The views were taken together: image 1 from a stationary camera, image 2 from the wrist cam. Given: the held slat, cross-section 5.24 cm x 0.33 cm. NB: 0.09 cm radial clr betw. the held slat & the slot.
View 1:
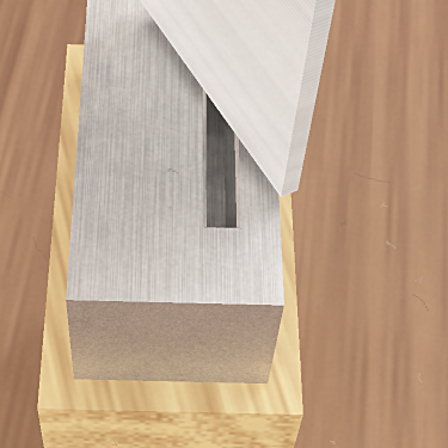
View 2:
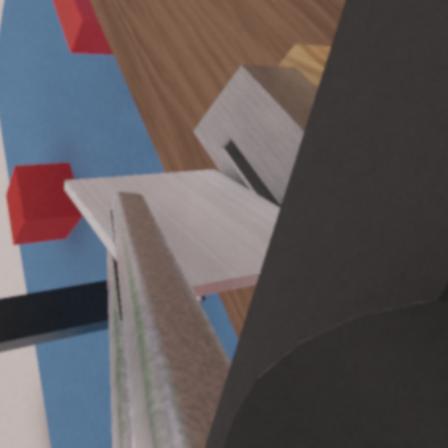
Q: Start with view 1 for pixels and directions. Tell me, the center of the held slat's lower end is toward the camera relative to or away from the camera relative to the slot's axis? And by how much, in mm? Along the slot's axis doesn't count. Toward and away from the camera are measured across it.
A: Away, 1.2 mm

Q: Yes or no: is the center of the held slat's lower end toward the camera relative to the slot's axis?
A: No

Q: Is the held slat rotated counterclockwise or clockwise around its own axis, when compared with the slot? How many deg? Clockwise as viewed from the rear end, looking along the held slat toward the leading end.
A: Counterclockwise, 28.3°

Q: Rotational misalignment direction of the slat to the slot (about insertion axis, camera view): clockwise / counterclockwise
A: counterclockwise

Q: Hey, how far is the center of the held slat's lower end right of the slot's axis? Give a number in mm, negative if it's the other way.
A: -1.2
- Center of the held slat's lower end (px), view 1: [214, 91]
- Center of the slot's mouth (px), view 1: [220, 104]
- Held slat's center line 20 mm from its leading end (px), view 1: [222, 5]
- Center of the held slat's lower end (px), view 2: [270, 207]
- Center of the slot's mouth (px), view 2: [270, 205]
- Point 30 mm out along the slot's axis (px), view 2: [196, 214]
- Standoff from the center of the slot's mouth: 2.0 mm
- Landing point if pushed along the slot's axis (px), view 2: [275, 207]
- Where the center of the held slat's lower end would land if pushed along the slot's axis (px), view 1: [214, 98]
